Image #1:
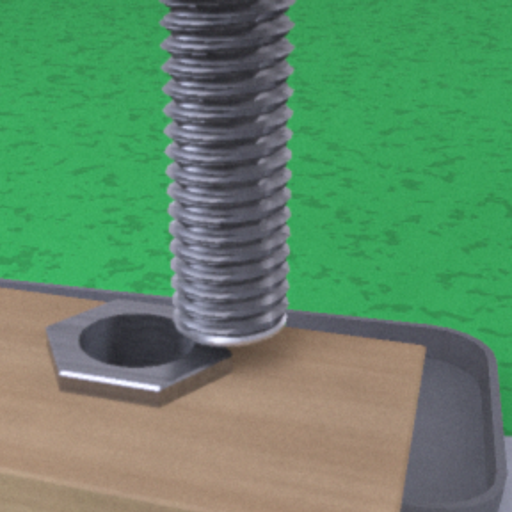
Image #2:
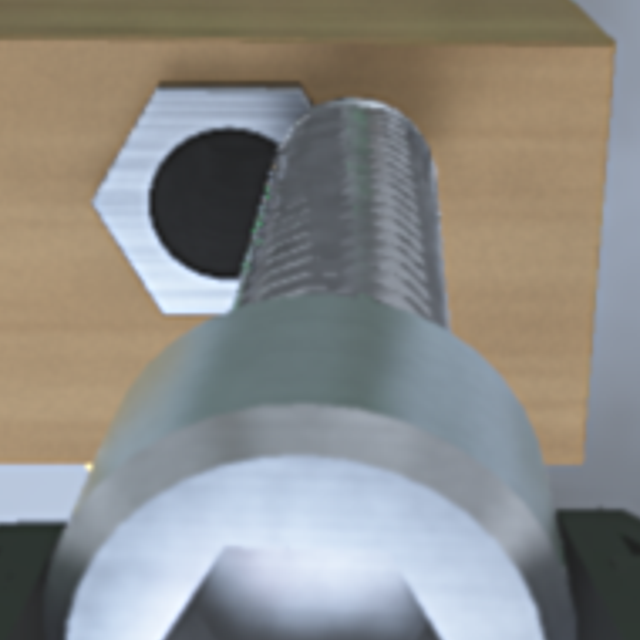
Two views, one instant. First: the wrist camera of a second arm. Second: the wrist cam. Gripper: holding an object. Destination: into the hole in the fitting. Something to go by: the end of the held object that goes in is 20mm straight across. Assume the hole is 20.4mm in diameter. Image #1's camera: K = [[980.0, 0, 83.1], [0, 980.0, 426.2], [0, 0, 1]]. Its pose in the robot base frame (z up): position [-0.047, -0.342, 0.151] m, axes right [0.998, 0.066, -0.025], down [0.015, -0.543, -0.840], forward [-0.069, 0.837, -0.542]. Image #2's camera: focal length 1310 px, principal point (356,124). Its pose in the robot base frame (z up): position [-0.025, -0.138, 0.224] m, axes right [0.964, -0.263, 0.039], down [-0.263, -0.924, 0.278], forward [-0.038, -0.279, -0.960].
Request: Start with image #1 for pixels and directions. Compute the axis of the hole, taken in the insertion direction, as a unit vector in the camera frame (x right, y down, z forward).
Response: [0.02, 0.84, 0.54]

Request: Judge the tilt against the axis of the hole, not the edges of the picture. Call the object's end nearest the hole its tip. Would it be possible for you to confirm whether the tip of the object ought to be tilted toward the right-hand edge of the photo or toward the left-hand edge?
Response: It ought to be tilted toward the left-hand edge.

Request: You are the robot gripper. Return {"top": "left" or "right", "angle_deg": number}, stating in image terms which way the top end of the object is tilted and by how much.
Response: {"top": "left", "angle_deg": 4}

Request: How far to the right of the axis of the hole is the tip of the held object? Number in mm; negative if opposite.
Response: 16.2

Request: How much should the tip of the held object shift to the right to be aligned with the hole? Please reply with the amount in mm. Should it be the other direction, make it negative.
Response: -16.2

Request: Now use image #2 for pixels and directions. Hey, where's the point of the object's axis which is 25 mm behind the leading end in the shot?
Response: (347,249)

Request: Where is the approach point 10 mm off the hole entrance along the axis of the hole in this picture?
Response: (225,234)

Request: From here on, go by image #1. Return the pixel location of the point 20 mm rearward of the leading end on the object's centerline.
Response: (228,211)

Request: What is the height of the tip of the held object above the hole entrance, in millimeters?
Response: 3.0 mm

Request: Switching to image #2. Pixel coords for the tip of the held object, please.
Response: (355,173)

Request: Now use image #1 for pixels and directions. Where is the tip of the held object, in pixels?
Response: (230,322)

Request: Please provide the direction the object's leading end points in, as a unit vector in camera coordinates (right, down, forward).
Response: [0.09, 0.85, 0.52]

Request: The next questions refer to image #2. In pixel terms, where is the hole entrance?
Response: (230,205)

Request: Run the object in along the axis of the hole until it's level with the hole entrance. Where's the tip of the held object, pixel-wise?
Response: (354,165)

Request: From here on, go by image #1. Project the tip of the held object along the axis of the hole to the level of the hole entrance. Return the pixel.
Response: (229,338)

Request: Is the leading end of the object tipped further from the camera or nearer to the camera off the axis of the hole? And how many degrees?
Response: nearer, 1°

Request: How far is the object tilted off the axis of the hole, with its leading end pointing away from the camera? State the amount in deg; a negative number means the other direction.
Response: -1

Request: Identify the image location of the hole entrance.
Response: (136,339)

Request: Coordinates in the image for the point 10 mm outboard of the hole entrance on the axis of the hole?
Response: (136,287)

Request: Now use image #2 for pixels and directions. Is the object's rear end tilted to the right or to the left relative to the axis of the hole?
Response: left

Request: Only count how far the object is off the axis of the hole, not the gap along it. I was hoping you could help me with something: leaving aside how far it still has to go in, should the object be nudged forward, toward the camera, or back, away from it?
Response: back

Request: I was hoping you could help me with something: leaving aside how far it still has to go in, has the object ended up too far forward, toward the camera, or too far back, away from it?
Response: forward
